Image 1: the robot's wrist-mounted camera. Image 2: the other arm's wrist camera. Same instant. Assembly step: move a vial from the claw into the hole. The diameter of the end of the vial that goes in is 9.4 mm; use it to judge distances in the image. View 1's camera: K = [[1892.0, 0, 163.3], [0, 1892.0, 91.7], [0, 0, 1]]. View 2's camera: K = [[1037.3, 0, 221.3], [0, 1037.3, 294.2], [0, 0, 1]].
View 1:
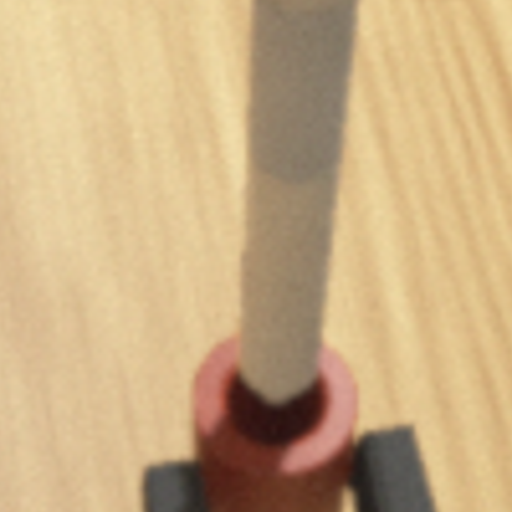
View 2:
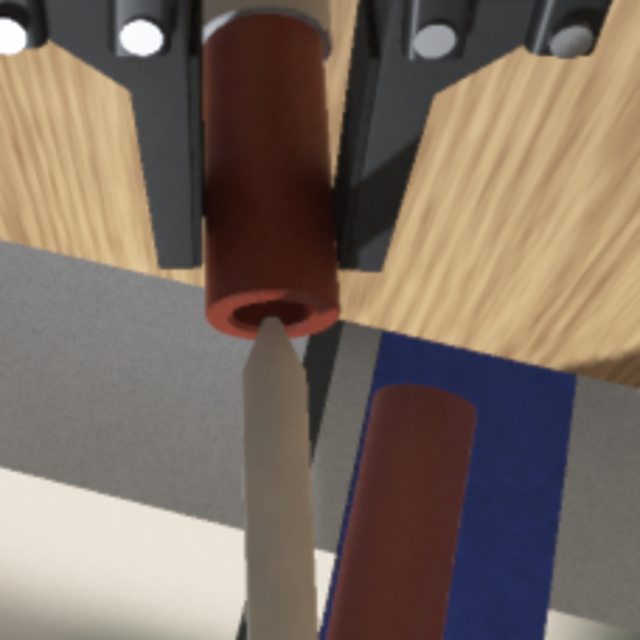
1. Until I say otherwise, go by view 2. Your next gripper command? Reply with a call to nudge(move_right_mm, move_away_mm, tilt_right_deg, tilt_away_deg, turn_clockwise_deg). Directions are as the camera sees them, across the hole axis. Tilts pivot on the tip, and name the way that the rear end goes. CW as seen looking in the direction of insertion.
nudge(0.2, -0.4, 0, 0, 0)
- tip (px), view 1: (276, 394)
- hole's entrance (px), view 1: (275, 397)
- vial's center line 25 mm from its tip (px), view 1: (284, 283)
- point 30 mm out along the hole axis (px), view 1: (285, 263)
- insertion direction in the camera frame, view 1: [0.01, 0.60, 0.80]
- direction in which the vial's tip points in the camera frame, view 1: [0.01, 0.60, 0.80]
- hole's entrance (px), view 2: (273, 317)
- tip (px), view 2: (271, 319)
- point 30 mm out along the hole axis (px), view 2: (280, 524)
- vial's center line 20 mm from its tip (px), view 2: (276, 454)
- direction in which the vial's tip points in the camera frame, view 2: [-0.01, -0.92, 0.38]
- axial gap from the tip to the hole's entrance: 0.0002 m
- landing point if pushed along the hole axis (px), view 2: (271, 318)
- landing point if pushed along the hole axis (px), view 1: (276, 394)
